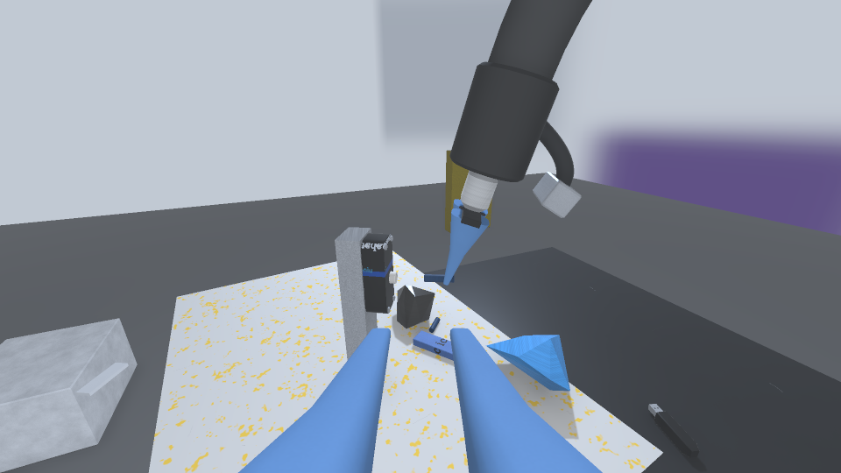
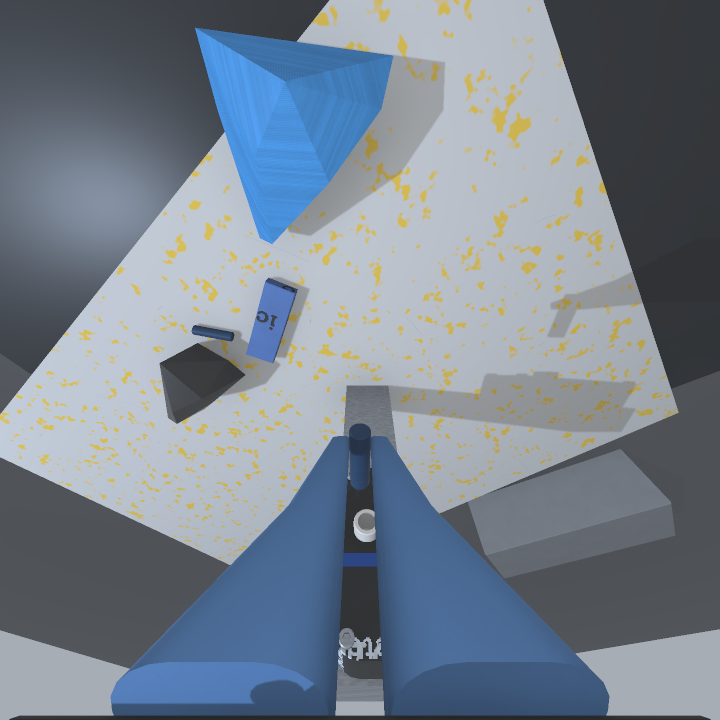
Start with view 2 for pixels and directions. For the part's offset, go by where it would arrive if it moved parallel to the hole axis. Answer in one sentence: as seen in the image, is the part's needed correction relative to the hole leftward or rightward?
Its needed correction is rightward.
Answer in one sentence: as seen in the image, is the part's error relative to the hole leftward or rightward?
Its error is leftward.
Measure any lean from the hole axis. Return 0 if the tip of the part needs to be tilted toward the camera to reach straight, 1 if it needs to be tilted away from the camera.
0
